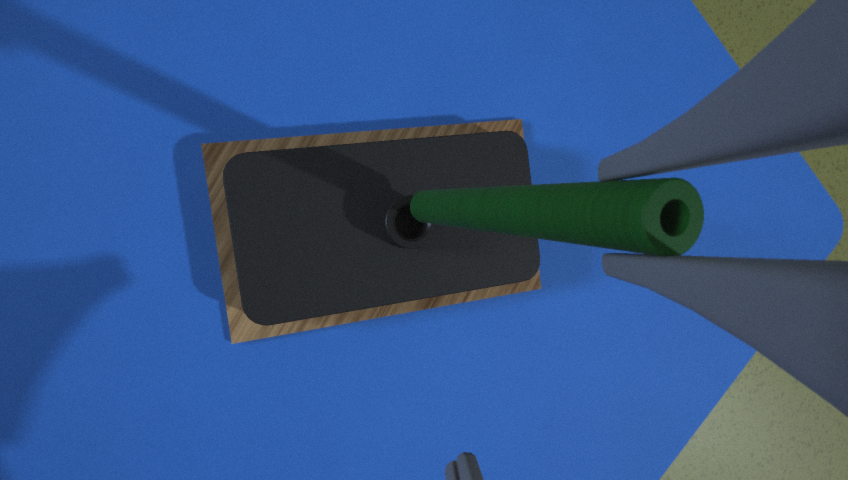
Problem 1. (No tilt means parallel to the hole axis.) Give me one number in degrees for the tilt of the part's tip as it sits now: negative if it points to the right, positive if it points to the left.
+3°

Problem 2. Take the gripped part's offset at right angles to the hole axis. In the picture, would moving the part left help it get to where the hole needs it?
Yes

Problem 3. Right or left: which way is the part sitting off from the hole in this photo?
right

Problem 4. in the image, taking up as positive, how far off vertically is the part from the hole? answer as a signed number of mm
+6.0 mm

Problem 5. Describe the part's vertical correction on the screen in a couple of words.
Move it down

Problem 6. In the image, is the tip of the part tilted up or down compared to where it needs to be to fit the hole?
up

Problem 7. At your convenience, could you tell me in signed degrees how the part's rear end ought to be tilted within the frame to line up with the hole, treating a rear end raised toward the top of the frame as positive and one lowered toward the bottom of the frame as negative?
+4°
